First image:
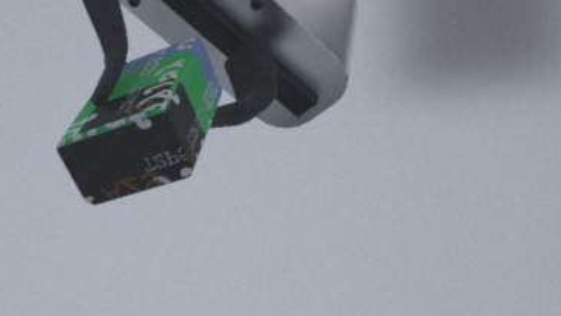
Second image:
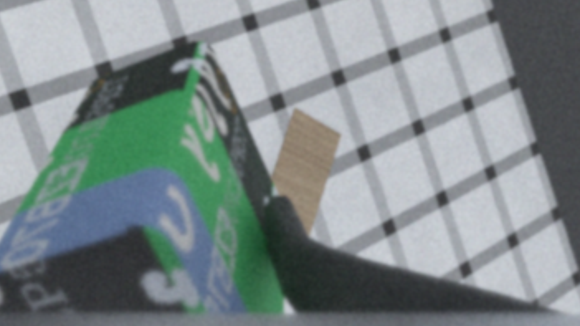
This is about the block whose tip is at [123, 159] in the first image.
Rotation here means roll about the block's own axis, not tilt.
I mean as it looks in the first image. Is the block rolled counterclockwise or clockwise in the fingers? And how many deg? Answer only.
25° clockwise
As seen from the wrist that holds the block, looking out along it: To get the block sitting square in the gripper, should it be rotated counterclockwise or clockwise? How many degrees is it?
25° clockwise
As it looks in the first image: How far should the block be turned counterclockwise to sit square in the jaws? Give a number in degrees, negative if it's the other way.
25
